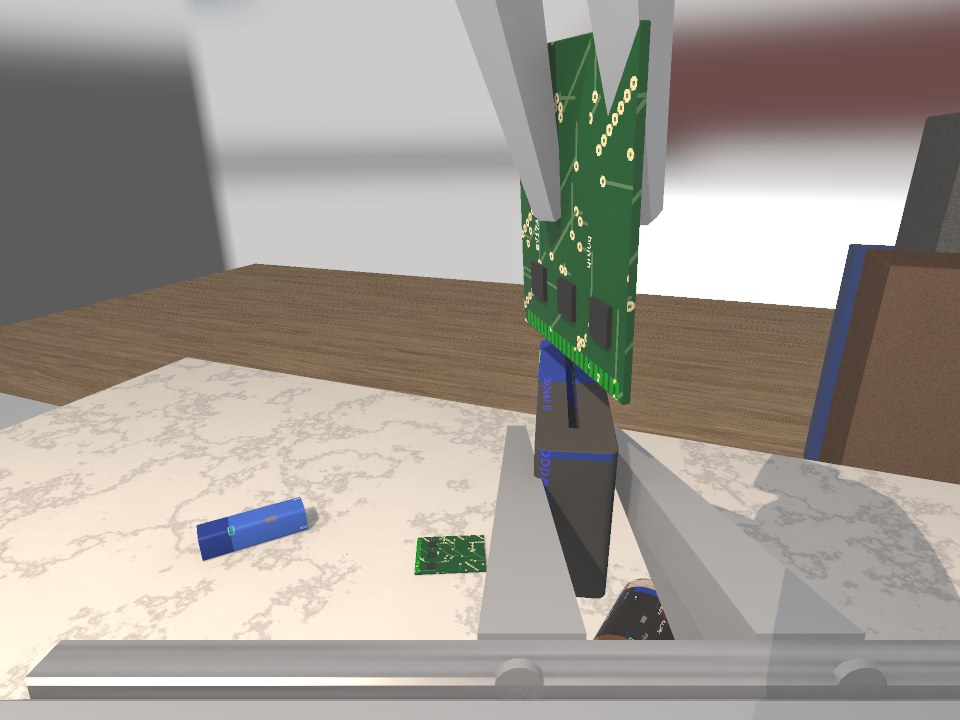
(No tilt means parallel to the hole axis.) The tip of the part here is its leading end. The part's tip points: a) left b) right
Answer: b
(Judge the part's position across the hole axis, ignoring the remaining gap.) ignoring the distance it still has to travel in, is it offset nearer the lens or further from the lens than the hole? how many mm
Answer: nearer the lens, 7.1 mm
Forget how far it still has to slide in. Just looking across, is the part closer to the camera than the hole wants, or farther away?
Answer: closer
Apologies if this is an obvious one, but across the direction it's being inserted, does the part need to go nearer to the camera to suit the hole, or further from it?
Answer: further
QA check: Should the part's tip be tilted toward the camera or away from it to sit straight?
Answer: The tip should be tilted 4° toward the camera.
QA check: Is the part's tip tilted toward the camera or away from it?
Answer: The tip is tilted 4° away from the camera.
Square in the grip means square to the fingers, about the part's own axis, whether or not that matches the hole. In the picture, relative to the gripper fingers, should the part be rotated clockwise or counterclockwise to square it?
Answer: It should be rotated counterclockwise.
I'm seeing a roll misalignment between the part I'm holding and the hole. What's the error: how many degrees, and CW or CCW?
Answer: 25° CCW
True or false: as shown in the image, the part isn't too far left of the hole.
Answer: False
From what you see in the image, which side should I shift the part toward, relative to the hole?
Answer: The right
